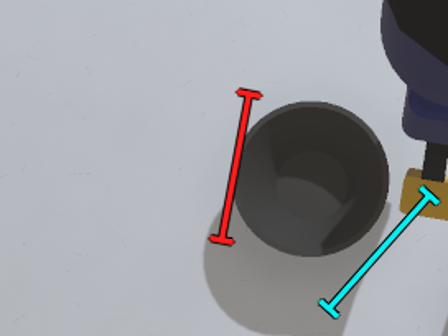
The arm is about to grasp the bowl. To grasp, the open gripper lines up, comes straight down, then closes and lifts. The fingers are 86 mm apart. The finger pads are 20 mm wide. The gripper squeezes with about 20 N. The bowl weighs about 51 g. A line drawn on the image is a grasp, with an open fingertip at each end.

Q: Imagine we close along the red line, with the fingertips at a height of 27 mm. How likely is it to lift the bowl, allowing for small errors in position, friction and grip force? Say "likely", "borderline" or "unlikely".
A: unlikely
